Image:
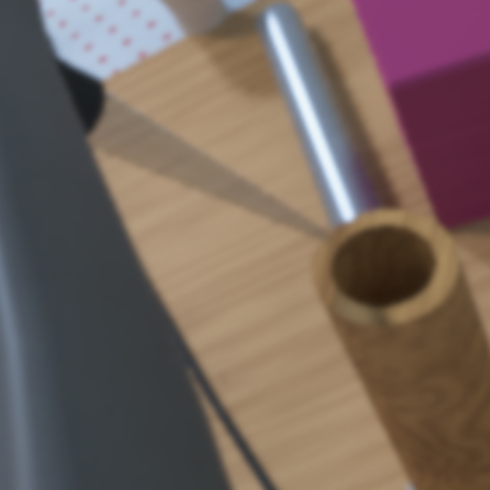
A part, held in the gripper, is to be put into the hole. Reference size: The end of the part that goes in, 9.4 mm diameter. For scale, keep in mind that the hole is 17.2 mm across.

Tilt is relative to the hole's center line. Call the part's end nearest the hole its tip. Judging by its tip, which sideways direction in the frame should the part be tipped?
Left

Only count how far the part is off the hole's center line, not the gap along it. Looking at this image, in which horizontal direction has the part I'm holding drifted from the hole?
To the left.

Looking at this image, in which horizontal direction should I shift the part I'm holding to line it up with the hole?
To the right.

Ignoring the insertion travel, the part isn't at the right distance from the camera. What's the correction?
Bring it closer to the camera.

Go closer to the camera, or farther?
Closer.
